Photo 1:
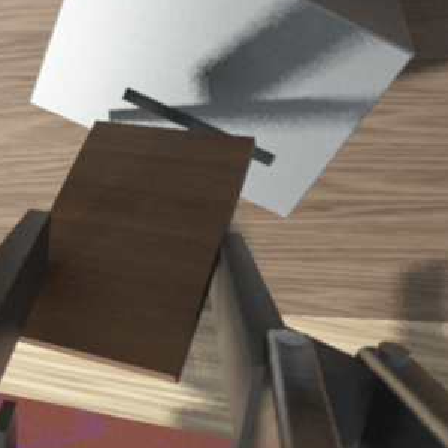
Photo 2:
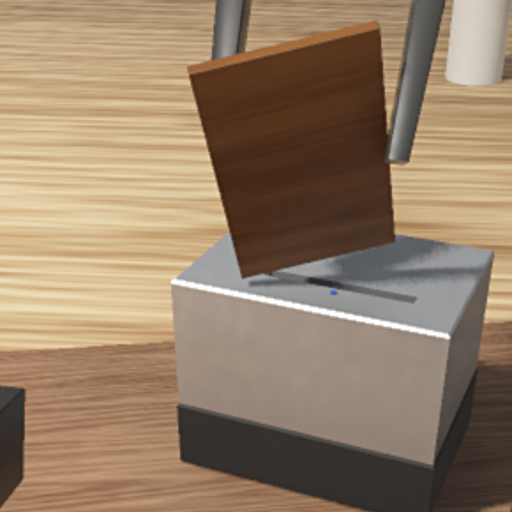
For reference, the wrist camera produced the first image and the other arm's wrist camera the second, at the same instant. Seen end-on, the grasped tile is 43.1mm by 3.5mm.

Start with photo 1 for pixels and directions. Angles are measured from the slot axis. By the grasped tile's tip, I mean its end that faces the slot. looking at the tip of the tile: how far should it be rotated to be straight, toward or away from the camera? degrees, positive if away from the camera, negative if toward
+19°
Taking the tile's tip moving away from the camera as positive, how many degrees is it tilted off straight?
-19°
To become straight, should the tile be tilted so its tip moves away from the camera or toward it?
It should be tilted so its tip moves away from the camera.
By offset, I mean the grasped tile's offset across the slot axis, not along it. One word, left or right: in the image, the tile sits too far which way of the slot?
left
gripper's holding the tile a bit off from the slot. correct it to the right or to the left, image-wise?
to the right
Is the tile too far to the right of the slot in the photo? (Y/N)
N
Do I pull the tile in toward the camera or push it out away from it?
Push it out away from the camera, 1.4 mm.
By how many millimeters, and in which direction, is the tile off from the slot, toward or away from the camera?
1.4 mm toward the camera
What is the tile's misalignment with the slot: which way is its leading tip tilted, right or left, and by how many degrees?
Right, 6 degrees
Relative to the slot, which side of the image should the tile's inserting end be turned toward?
Left
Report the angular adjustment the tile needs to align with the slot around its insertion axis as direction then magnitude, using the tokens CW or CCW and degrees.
CW 31
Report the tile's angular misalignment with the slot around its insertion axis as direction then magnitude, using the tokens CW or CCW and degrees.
CCW 31
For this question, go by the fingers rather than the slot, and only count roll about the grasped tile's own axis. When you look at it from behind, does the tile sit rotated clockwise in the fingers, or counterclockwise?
counterclockwise
